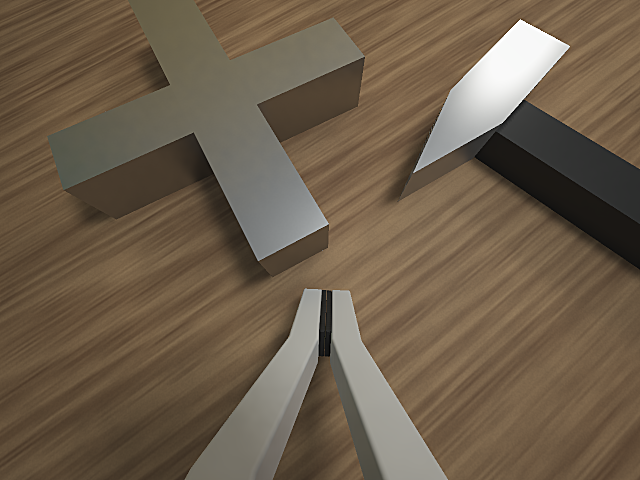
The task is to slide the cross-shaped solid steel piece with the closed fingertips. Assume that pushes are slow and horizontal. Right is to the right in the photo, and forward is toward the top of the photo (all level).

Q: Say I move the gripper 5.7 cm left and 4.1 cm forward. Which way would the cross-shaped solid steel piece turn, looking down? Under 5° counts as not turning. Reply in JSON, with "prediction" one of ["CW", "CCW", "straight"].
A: {"prediction": "CW"}

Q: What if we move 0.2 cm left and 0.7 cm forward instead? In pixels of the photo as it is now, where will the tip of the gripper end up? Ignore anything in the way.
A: (322, 285)
